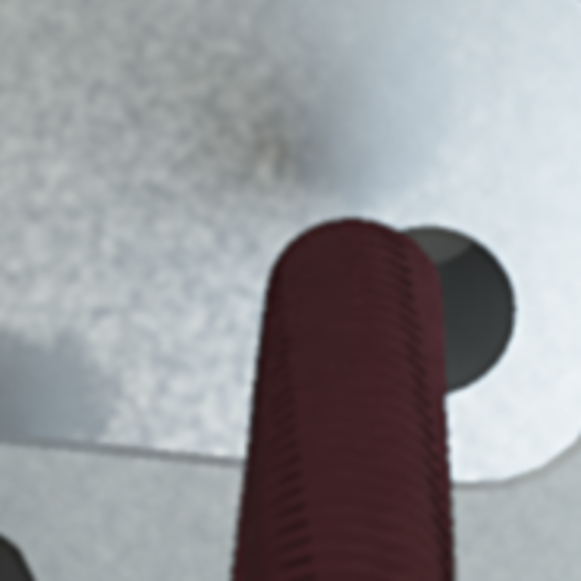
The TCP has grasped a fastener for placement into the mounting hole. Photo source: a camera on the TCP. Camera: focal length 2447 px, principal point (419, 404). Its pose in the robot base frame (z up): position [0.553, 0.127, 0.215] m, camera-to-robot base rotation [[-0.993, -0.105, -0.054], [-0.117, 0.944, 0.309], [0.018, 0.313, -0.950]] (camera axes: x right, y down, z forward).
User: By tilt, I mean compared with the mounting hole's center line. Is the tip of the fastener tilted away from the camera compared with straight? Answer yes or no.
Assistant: no
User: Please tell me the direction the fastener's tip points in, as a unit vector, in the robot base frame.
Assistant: [0.01, -0.13, -0.99]
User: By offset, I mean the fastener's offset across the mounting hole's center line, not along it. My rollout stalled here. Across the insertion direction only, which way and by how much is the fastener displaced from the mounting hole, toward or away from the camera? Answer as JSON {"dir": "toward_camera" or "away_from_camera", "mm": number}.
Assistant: {"dir": "toward_camera", "mm": 6.2}
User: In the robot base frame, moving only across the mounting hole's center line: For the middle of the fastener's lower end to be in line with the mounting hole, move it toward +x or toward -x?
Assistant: -x
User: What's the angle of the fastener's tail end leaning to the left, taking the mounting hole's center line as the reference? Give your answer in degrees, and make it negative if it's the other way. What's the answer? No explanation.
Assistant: 0
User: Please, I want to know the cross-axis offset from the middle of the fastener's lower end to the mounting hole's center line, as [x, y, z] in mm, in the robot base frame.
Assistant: [-6.0, 5.4, 0.0]
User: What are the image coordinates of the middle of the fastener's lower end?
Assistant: (352, 296)
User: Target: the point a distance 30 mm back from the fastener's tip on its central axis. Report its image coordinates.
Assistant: (346, 510)
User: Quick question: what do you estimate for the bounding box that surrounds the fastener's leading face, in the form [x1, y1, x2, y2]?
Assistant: [265, 215, 439, 375]
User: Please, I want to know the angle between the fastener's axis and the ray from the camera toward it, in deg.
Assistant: 23°
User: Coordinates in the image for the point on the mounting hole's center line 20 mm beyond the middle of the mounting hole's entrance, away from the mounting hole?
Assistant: (434, 396)
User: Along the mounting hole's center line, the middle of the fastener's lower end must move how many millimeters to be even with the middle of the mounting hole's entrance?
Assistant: 17.1 mm
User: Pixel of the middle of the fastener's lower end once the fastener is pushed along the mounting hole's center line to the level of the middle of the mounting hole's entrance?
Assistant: (354, 232)
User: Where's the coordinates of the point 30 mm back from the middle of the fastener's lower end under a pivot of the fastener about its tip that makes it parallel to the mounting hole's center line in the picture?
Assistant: (347, 445)
